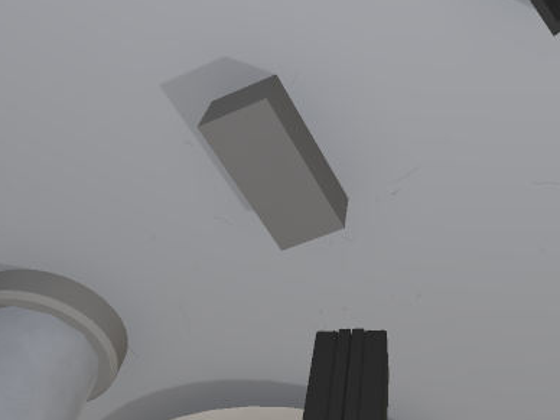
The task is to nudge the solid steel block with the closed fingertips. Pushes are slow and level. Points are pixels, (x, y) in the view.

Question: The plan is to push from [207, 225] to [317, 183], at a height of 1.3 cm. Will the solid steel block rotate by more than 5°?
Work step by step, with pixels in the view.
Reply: In the view, it goes mostly right.
The center of mass is at [279, 165].
The push's line passes below the center of mass.
Pushing right, below the center of mass, turns it counterclockwise.
Answer: Yes.
